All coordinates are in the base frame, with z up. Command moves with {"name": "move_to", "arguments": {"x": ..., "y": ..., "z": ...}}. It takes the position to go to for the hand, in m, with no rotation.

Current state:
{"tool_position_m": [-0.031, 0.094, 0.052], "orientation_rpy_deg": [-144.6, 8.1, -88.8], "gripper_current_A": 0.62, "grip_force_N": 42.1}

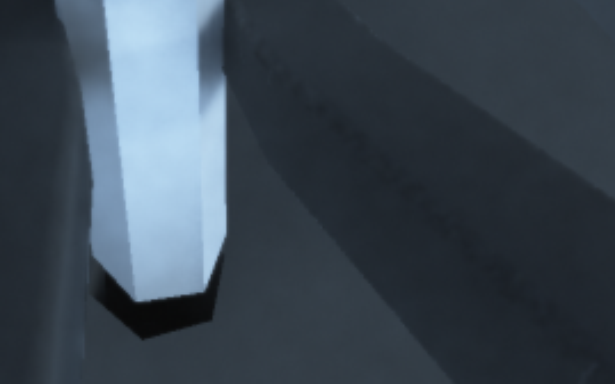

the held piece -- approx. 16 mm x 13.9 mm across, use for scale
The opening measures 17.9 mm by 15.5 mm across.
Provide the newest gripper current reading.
0.62 A
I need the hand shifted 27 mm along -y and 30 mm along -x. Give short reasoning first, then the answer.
Now at [-0.031, 0.094, 0.052]
Move by [-0.030, -0.027, 0.000]
x: -0.031 - 0.030 = -0.061
y: 0.094 - 0.027 = 0.067
z: 0.052 + 0.000 = 0.052
=> {"name": "move_to", "arguments": {"x": -0.061, "y": 0.067, "z": 0.052}}
